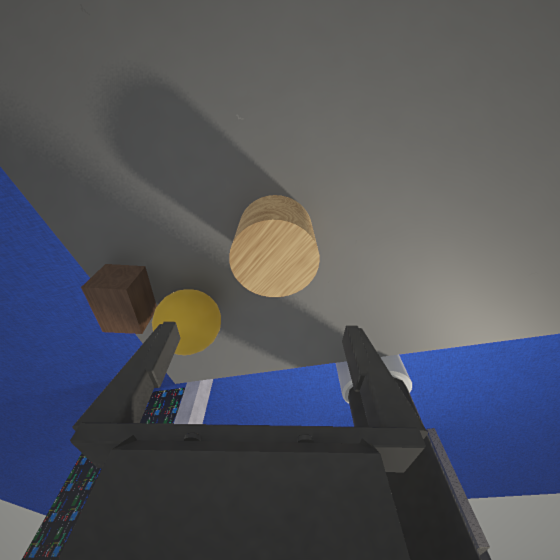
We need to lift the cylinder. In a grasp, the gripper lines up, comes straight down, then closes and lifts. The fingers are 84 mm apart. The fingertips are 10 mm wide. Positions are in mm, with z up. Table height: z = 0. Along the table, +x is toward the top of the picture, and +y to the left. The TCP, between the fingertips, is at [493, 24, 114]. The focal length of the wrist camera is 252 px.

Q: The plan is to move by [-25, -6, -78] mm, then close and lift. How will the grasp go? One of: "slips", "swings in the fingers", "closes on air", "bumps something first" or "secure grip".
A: slips

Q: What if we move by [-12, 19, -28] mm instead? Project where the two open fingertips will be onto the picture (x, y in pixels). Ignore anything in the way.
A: [167, 310] and [301, 312]

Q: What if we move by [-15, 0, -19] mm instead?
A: [195, 324] and [333, 327]
